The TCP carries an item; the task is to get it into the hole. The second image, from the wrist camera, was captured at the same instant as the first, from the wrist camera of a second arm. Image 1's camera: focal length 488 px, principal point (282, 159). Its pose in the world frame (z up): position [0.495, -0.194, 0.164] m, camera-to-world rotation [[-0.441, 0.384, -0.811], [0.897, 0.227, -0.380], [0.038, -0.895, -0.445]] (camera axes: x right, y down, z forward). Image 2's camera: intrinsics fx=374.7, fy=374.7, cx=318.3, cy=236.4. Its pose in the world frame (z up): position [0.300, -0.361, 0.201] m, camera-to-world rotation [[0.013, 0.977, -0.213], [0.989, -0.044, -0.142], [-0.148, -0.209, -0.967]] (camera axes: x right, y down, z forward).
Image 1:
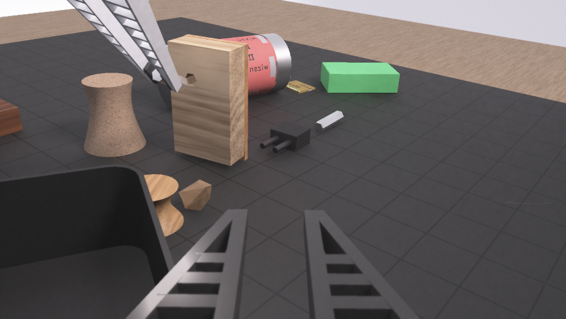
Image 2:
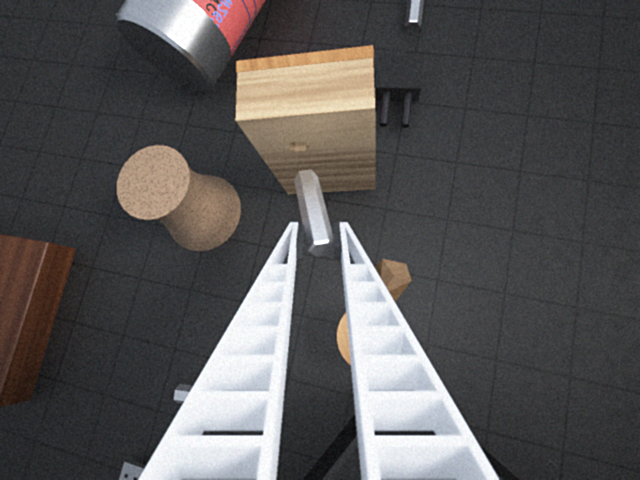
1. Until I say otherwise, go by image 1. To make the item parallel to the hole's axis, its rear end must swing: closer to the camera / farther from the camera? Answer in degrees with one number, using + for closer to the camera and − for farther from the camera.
-24
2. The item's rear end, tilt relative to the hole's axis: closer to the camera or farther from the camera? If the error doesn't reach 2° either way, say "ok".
Closer
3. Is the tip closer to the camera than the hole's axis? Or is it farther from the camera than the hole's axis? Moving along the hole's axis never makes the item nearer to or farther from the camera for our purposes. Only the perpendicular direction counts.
Closer
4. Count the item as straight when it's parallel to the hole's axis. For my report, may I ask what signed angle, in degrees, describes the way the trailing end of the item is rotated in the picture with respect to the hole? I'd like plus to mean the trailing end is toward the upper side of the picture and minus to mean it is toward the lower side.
+16°
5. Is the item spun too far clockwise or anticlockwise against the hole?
clockwise
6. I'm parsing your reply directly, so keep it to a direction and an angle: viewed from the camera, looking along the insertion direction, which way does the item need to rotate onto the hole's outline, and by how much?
counterclockwise 9°
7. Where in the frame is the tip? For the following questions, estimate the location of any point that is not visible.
(181, 83)
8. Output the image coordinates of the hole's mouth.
(190, 79)
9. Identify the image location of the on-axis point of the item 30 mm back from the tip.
(163, 76)
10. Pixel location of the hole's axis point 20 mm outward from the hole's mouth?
(172, 87)
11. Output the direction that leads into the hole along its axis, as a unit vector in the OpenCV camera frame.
[0.44, -0.38, 0.81]
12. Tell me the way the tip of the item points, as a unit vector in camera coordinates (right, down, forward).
[0.17, -0.01, 0.99]
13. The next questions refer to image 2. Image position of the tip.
(305, 177)
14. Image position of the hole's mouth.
(298, 146)
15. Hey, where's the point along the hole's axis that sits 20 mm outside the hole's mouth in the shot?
(298, 193)
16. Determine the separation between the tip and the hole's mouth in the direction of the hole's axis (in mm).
14.1 mm
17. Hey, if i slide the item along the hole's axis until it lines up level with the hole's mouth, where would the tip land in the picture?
(305, 144)
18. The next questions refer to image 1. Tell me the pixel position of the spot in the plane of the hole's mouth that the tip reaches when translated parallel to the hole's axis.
(194, 78)
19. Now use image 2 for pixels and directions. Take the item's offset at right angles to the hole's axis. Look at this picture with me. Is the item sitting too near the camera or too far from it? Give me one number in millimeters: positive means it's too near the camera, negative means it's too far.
+2.2 mm
